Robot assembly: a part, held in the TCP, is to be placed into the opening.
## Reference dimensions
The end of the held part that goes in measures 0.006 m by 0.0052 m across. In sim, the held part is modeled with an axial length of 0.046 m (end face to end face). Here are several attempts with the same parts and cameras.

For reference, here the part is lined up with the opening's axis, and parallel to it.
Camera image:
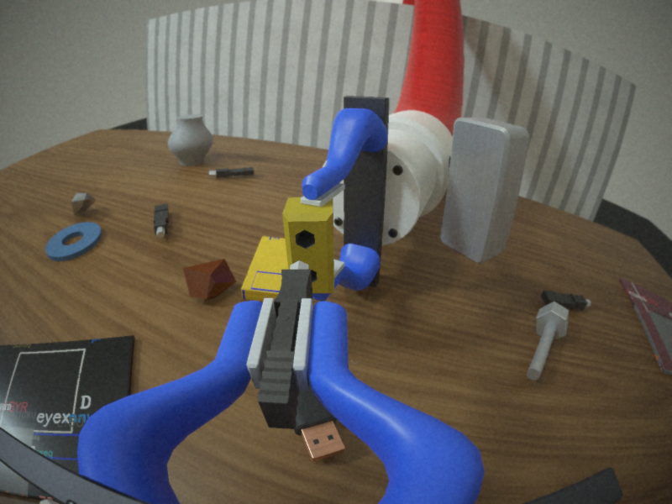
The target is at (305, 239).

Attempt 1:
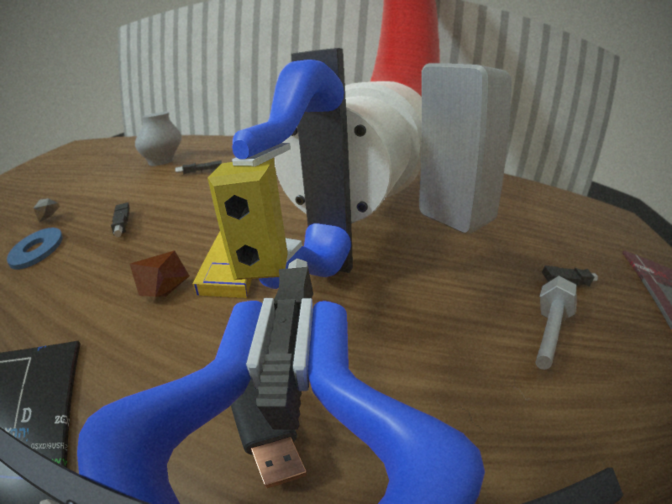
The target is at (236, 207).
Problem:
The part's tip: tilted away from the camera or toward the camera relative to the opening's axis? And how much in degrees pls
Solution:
Toward, 3°
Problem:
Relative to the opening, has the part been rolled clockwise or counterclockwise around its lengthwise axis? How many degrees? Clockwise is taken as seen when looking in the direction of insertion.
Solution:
Counterclockwise, 3°
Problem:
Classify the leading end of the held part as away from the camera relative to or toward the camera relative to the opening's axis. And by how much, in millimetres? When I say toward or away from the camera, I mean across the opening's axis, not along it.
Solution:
Away, 12.0 mm
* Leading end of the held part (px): (298, 266)
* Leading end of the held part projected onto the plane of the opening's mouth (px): (299, 263)
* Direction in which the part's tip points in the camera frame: [0.00, -0.56, 0.83]

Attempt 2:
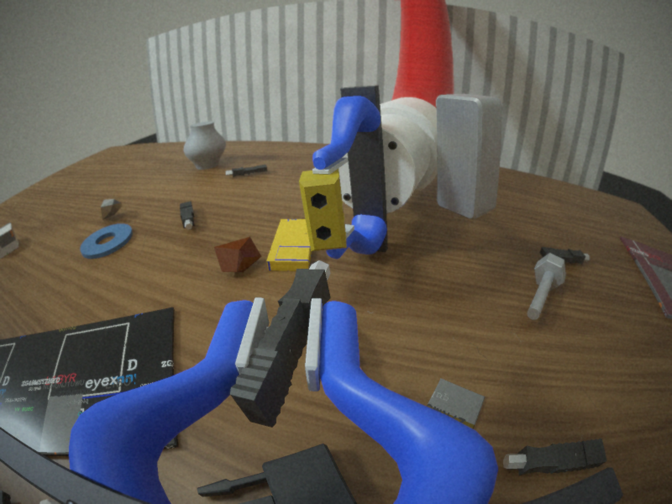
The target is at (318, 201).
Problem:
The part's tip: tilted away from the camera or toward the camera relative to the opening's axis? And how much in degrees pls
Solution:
Toward, 3°
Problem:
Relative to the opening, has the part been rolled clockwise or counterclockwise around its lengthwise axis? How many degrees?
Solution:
Counterclockwise, 3°
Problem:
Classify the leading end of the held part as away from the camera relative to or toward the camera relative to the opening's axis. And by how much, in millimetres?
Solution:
Away, 1.1 mm
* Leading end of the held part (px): (321, 268)
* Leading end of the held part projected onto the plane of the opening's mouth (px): (326, 204)
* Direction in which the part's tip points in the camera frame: [0.24, -0.53, 0.81]

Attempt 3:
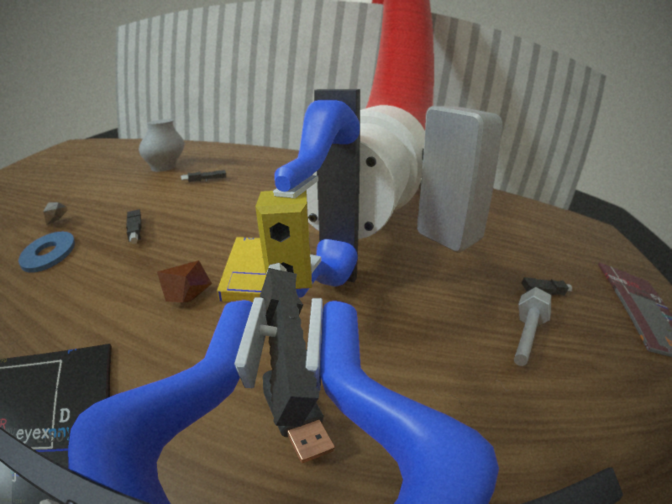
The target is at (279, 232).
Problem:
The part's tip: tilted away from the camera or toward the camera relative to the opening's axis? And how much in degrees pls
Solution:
Away, 2°
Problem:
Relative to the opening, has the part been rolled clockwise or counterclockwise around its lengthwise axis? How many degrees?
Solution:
Clockwise, 23°
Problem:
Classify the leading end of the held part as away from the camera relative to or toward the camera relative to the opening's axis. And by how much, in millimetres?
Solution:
Away, 4.6 mm
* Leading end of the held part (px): (276, 270)
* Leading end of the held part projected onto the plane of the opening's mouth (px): (279, 244)
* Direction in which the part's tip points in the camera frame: [-0.22, -0.50, 0.84]

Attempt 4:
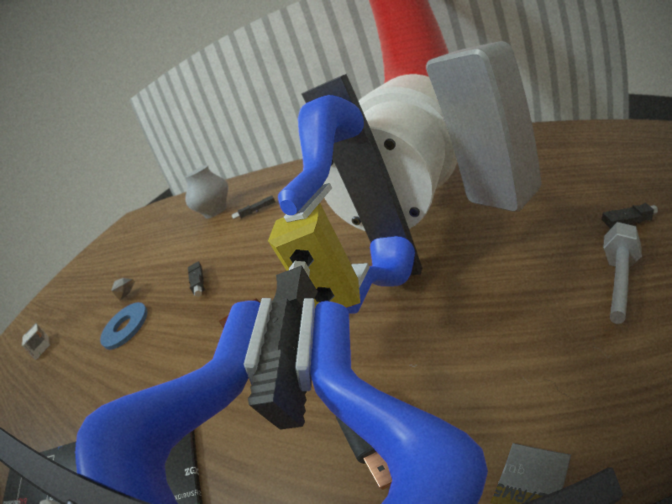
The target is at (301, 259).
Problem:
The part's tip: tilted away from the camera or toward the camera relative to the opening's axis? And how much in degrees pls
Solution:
0°
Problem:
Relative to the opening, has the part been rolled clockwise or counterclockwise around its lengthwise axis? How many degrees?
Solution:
0°
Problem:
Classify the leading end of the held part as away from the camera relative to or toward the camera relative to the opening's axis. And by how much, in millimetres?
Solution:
Away, 0.3 mm
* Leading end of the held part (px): (299, 268)
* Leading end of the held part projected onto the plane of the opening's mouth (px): (301, 259)
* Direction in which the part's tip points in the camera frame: [0.00, -0.53, 0.85]

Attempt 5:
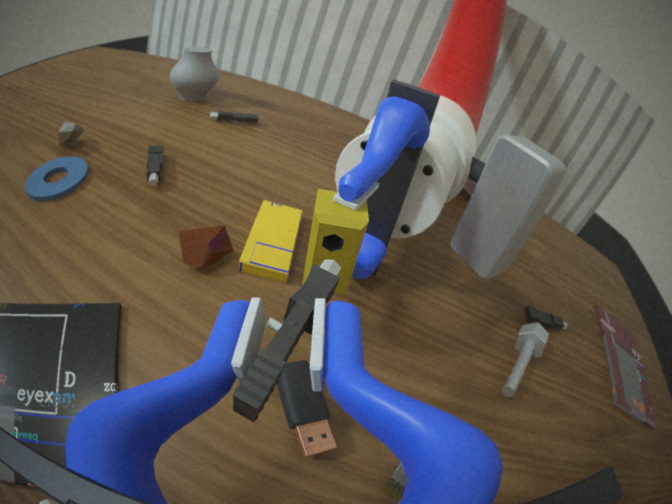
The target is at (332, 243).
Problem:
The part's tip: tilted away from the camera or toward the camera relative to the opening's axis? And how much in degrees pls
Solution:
Away, 4°
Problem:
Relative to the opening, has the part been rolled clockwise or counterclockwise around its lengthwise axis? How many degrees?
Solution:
Clockwise, 6°
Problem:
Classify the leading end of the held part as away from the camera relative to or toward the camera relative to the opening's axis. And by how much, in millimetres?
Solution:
Toward, 0.4 mm
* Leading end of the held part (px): (331, 266)
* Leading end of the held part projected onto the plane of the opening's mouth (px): (333, 242)
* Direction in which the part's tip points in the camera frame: [0.35, -0.56, 0.75]

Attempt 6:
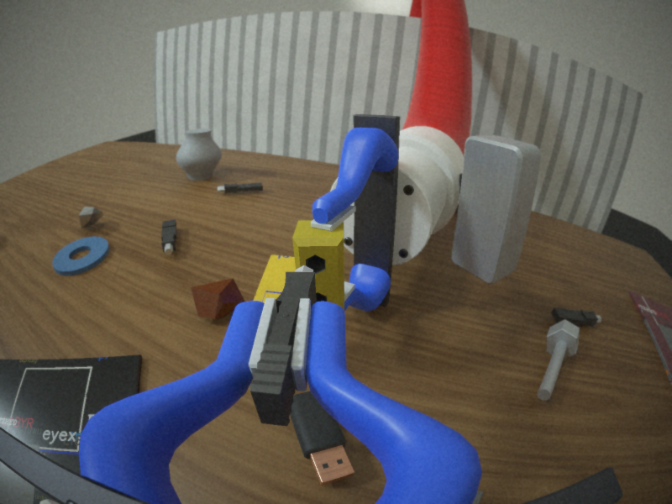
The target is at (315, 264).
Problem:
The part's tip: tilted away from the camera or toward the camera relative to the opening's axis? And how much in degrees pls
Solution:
Away, 2°
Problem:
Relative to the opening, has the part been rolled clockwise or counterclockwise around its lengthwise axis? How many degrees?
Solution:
Clockwise, 1°
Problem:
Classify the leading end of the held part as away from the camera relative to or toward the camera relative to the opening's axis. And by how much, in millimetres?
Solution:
Toward, 3.6 mm
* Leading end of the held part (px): (304, 273)
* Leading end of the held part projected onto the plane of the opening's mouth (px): (308, 253)
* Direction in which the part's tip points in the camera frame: [0.05, -0.45, 0.89]

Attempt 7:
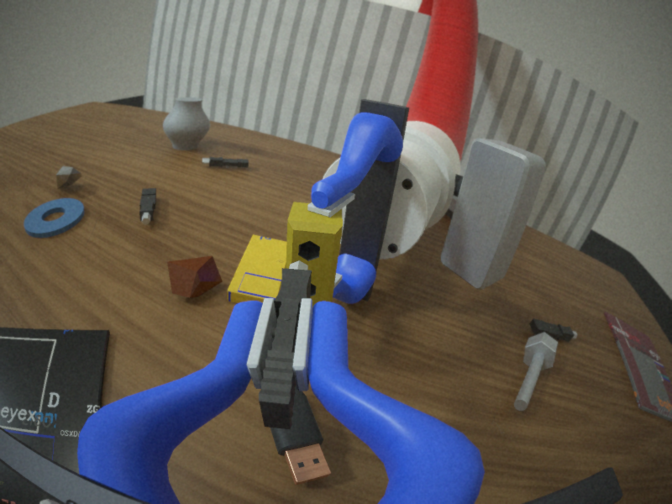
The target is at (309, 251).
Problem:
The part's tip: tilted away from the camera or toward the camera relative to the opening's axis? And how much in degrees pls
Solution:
0°
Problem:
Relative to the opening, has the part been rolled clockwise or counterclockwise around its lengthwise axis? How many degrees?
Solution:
Counterclockwise, 2°
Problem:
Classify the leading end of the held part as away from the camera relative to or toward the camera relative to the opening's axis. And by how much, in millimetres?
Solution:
Away, 1.9 mm
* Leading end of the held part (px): (299, 268)
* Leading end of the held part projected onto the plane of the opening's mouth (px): (301, 255)
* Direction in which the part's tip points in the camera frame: [0.00, -0.53, 0.85]
